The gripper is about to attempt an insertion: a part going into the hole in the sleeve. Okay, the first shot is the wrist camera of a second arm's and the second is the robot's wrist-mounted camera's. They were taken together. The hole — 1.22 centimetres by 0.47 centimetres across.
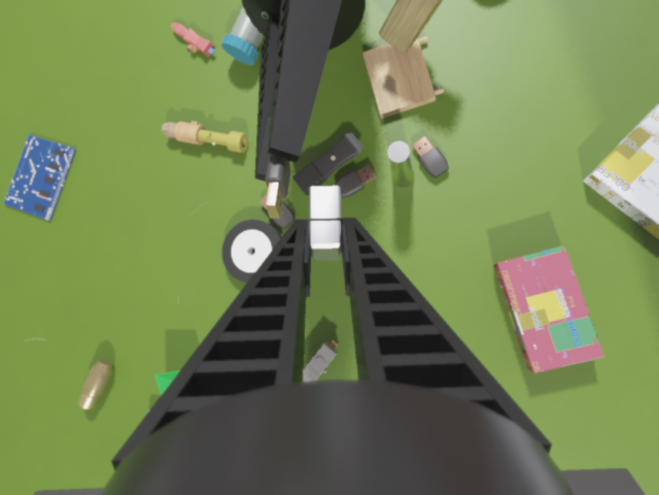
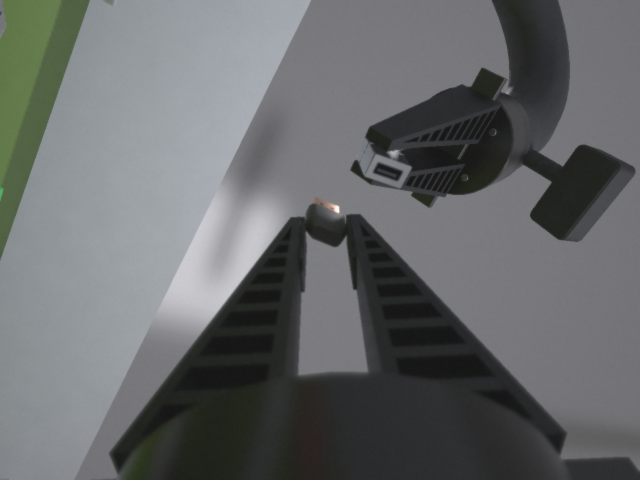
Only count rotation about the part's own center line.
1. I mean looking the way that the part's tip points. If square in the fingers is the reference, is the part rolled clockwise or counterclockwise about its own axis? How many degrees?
27.1° clockwise
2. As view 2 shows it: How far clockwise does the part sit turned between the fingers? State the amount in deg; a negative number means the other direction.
27.1
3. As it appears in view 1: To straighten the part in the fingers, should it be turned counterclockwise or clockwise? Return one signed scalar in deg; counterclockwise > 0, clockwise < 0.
-27.1
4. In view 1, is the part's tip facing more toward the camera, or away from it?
toward
